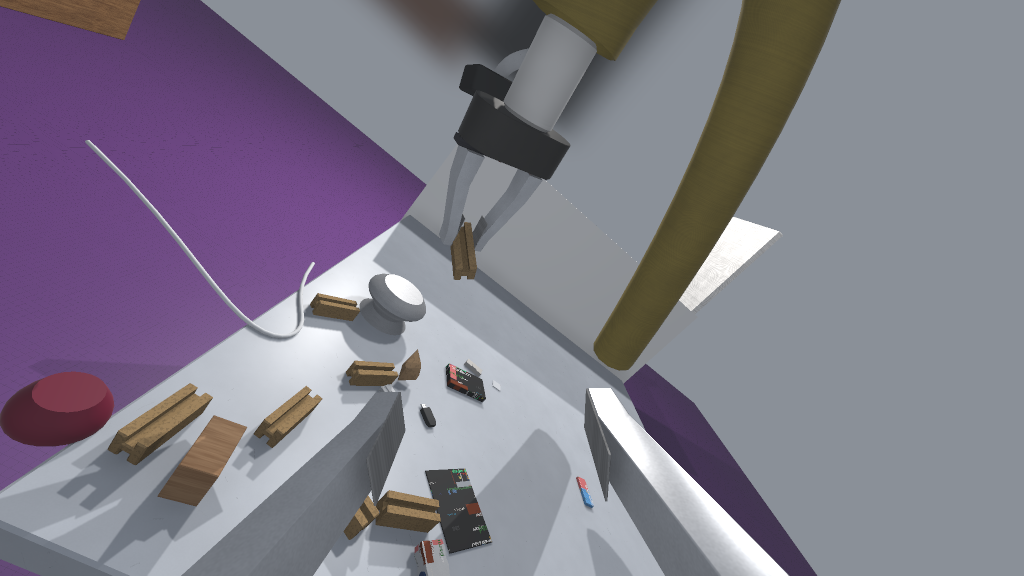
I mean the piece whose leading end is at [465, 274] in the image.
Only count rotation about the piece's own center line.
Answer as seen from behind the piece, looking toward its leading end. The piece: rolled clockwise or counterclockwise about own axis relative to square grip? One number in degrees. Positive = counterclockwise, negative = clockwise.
-23
